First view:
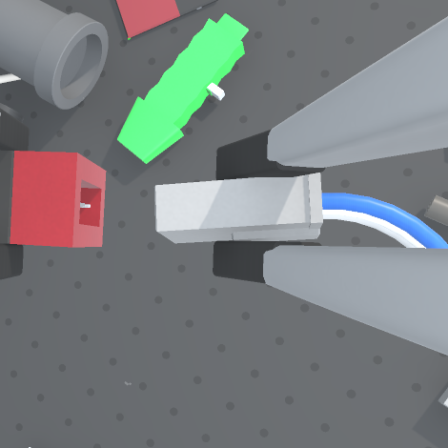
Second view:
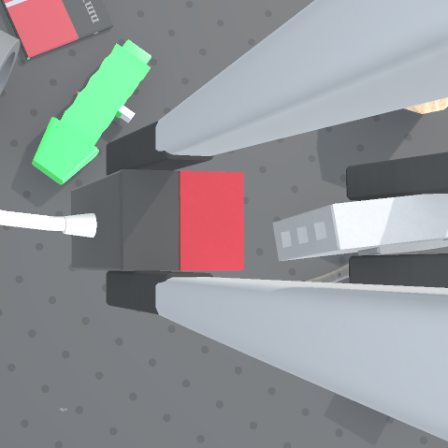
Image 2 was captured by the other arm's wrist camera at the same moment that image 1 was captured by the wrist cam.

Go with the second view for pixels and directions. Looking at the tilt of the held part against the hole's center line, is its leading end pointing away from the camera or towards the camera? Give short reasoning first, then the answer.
Leading end at x=302, y=235
20 mm back along its center line: x=395, y=224
If it were straight, that would be at x=389, y=235
The difference has a component of 5.6 px towards the camera
At about 3.9 px/mm, that's 5.6 / 3.9 = 1.4 mm
Its back end leans asin(1.4 / 20) = 4° that way, so its leading end points away from the camera
Final answer: away
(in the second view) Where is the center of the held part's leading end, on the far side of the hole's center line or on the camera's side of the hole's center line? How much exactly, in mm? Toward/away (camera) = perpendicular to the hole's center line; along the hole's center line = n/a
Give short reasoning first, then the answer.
The second view: leading end at x=302, y=235, hole at x=202, y=226
The first view: leading end at x=164, y=216, hole at x=91, y=204
Let g be the gap along the axis, d the offset away from the second view's camera, and s the offset downward in the second view
s ≈ 1.6 mm
In the second view it looks 19.0 mm out along the axis: 0.88 g - 0.47 d = 19.0
In the first view it looks 14.6 mm out along the axis: 0.98 g + 0.2 d = 14.6
Solving: g = 16.7 mm, d = -9.1 mm
Final answer: camera's side, 9.1 mm
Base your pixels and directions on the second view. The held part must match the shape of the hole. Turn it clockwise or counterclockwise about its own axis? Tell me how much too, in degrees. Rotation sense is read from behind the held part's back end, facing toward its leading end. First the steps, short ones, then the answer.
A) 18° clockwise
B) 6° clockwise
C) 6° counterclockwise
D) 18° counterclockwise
Across its leading end, its midline runs from x=299, y=214 to x=306, y=256
Matched to the hole, that would run from x=300, y=213 to x=304, y=256
So it's rolled about 6° clockwise
Final answer: C
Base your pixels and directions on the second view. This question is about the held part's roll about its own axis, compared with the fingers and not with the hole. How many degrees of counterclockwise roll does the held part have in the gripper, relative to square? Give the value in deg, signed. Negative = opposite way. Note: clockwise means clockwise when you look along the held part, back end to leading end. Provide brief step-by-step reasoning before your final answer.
Across its leading end, its midline runs from x=299, y=214 to x=306, y=256
Square in the fingers, that would run from x=300, y=213 to x=304, y=256
So it's rolled about 5° clockwise
Final answer: -5
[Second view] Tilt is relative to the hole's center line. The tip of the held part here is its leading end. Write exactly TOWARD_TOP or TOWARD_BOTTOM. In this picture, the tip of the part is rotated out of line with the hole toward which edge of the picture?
TOWARD_BOTTOM
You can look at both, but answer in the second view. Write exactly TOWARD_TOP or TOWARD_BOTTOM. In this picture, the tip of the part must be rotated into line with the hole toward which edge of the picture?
TOWARD_TOP
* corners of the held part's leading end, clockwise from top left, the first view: x=153, y=185, x=172, y=204, x=173, y=243, x=155, y=231
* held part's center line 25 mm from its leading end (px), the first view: x=295, y=208
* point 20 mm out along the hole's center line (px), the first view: x=184, y=209
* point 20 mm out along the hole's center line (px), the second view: x=288, y=227
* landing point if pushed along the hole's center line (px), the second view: x=225, y=234
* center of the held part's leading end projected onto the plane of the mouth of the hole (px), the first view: x=81, y=212
